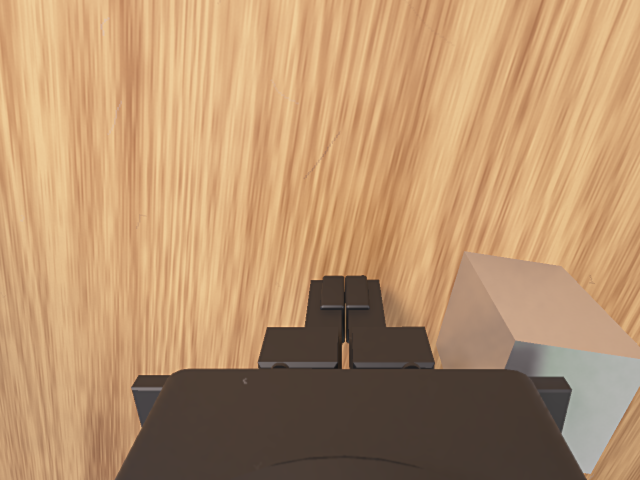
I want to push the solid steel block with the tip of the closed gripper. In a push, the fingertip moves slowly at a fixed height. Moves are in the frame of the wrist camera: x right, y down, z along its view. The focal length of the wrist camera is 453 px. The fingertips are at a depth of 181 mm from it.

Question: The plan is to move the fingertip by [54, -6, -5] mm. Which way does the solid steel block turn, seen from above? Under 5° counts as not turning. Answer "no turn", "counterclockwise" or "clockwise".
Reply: clockwise
